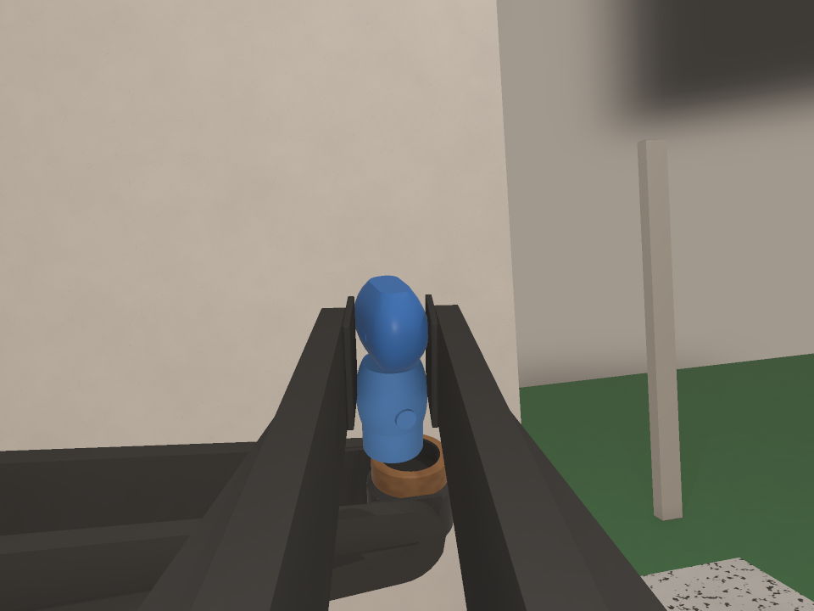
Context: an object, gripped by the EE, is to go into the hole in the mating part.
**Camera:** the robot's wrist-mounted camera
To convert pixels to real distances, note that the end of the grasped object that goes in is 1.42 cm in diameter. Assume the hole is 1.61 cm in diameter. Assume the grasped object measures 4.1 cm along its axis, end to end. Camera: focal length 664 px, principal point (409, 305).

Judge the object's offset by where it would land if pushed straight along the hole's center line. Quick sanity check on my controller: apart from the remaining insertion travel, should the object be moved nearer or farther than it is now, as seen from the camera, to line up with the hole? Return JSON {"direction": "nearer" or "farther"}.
{"direction": "farther"}
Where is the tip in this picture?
(393, 446)
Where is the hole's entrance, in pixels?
(409, 453)
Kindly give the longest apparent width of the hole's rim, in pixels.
58 px
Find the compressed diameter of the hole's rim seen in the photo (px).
33 px
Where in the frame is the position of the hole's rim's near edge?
(410, 470)
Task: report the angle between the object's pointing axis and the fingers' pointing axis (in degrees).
85°
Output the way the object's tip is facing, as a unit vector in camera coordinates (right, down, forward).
[0.01, 0.93, 0.36]
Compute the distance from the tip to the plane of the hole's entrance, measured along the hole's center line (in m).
0.018 m
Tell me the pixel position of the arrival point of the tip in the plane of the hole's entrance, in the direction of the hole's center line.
(394, 508)
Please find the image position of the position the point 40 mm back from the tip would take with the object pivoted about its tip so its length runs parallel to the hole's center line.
(389, 286)
